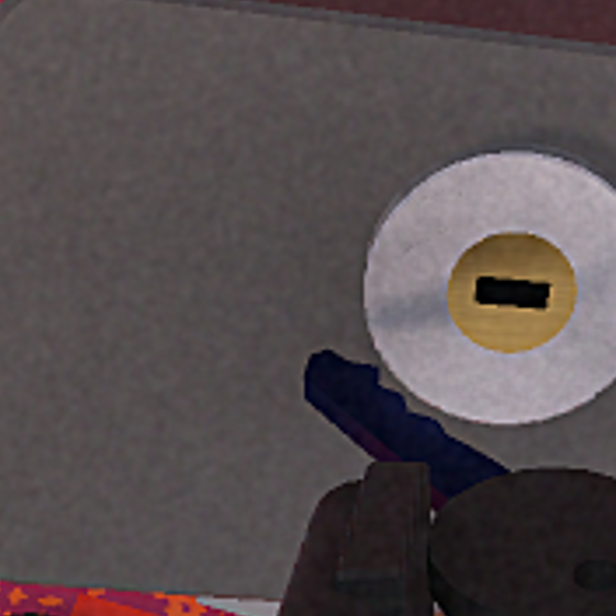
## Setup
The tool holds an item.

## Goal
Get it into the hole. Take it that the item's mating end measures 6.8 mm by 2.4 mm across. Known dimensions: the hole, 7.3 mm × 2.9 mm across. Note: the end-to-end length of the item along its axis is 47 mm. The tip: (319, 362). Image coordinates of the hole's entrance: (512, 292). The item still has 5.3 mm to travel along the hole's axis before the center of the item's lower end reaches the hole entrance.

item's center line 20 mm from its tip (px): (435, 459)
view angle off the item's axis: 41 degrees
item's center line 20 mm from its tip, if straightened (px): (309, 462)
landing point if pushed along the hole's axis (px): (321, 339)
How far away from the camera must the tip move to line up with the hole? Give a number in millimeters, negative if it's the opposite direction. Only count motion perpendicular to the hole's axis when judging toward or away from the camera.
-4.3
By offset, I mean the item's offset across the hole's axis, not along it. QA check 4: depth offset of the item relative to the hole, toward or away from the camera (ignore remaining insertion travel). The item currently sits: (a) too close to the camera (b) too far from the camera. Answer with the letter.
b
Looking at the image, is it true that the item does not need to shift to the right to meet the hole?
No
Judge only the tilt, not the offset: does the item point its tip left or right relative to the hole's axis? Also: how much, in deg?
left, 32 degrees
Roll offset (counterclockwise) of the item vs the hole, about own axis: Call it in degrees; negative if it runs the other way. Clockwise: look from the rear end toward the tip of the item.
+9
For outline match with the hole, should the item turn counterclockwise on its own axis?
no
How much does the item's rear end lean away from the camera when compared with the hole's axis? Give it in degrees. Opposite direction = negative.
+6
